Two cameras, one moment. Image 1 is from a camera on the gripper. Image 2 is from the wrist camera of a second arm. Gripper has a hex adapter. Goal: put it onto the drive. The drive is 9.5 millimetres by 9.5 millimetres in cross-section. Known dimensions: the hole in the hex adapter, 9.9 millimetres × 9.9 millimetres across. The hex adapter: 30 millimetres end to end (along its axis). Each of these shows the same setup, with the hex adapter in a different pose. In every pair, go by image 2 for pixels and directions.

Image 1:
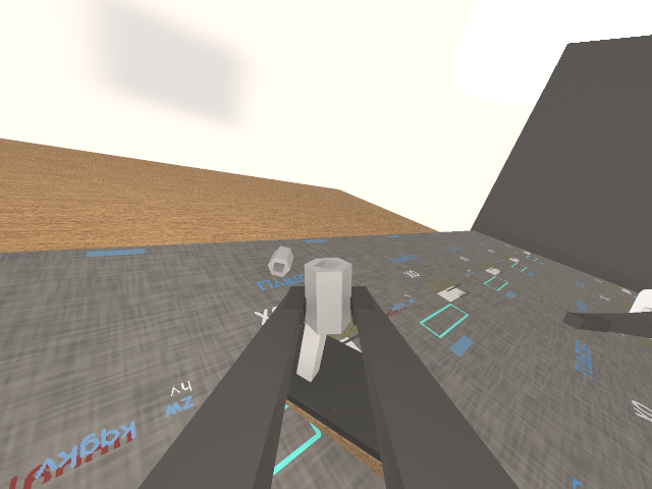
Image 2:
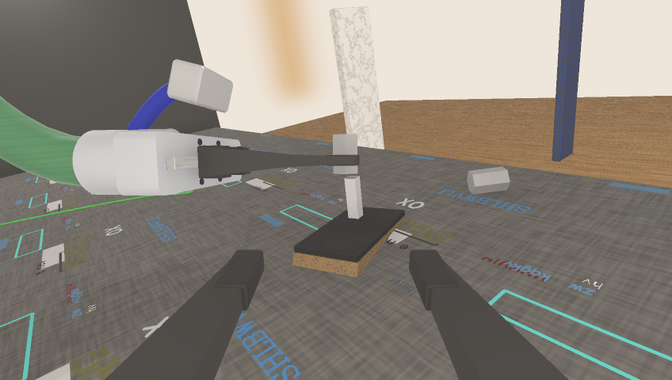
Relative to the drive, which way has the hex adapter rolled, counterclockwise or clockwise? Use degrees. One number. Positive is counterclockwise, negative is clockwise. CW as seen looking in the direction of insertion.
-1
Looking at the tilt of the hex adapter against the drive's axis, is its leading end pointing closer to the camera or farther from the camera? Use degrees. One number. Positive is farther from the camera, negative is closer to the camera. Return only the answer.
-10
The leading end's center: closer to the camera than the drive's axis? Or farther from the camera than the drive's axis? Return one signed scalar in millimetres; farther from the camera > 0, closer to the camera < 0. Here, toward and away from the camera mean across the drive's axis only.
-4.5
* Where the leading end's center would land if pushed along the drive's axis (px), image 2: (346, 179)
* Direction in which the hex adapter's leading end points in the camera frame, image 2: [0.01, 0.99, 0.10]

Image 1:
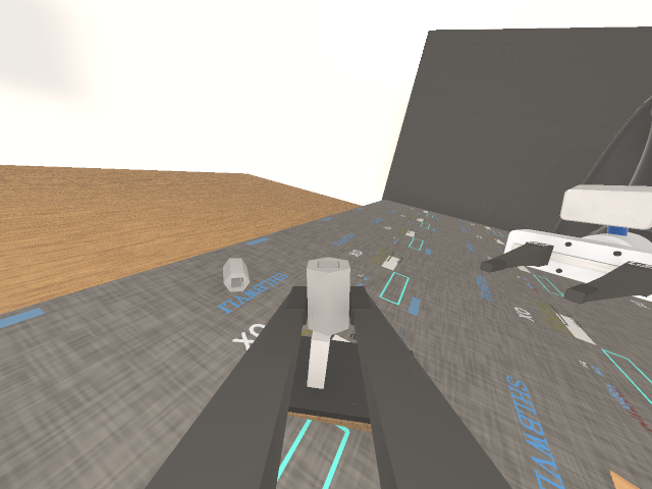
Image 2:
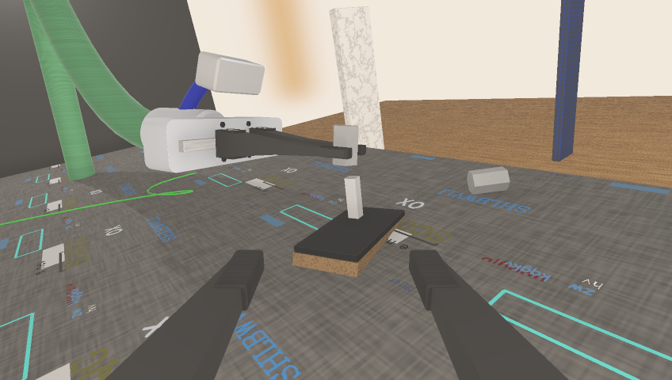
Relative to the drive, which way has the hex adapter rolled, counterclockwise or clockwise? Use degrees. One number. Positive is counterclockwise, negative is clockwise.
+4
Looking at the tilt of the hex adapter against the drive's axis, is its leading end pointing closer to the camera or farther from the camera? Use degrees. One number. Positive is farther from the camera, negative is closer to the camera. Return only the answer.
-3
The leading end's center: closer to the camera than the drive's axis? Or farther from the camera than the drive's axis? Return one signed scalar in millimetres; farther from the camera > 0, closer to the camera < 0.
-0.4
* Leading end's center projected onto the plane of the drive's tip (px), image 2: (345, 178)
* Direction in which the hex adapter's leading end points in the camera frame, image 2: [-0.03, 0.97, 0.23]
